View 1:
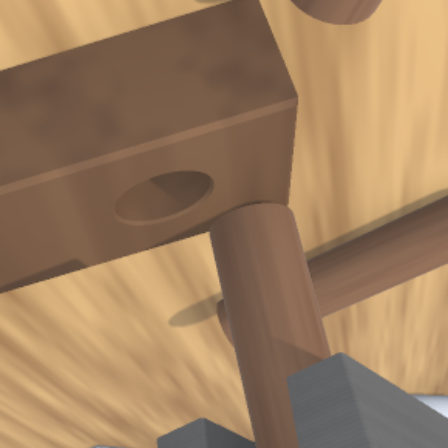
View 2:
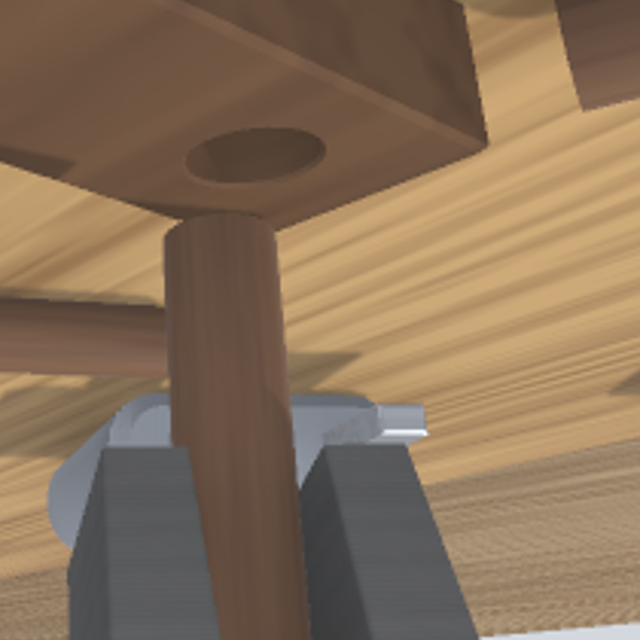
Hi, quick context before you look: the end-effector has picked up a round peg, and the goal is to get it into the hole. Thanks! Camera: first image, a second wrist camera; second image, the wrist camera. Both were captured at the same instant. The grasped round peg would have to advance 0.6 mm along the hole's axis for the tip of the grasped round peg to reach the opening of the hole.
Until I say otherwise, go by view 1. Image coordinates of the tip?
(251, 224)

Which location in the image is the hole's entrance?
(163, 199)

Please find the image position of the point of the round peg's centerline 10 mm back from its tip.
(274, 319)

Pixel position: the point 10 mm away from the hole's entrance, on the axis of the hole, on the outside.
(196, 301)

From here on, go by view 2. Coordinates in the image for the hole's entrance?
(252, 159)

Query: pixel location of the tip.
(218, 240)

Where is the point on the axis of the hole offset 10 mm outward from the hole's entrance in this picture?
(269, 303)

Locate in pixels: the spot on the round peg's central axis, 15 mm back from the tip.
(231, 431)

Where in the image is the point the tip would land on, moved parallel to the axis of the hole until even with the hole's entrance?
(217, 232)

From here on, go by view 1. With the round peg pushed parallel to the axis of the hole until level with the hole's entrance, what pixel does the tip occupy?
(249, 219)

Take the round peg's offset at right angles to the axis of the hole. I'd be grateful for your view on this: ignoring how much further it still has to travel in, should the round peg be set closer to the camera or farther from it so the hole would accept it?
closer

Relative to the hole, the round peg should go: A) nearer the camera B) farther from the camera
A

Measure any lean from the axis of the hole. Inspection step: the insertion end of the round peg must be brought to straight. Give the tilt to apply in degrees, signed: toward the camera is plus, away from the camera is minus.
3°

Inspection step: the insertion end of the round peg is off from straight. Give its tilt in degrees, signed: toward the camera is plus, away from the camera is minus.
-3°

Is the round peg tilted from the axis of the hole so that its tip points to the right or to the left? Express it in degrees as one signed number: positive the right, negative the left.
6

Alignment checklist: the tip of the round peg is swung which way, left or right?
right
